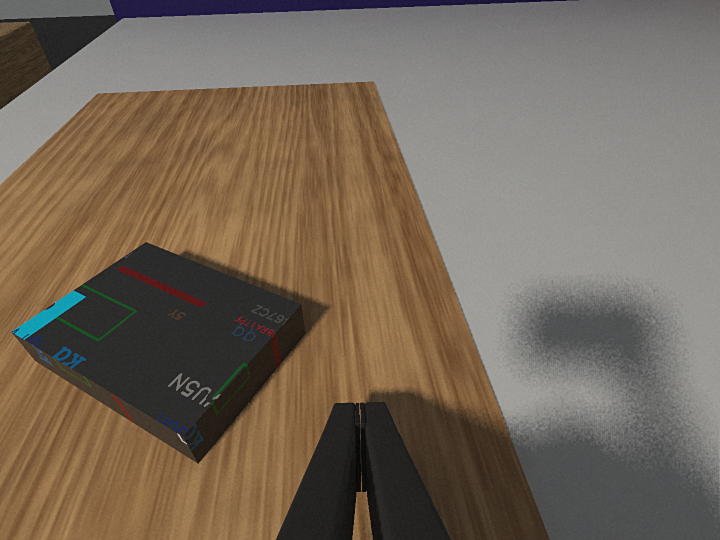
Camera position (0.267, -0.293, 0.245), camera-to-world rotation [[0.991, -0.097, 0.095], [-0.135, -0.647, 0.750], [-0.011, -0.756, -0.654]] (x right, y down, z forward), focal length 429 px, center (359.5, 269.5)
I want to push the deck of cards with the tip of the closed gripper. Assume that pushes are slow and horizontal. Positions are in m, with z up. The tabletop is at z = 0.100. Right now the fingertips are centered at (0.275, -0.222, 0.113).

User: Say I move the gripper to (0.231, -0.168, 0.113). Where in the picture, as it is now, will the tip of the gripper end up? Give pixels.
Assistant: (236, 324)

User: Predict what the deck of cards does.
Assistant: It slides, and turns counterclockwise by about 15° (seen from above).
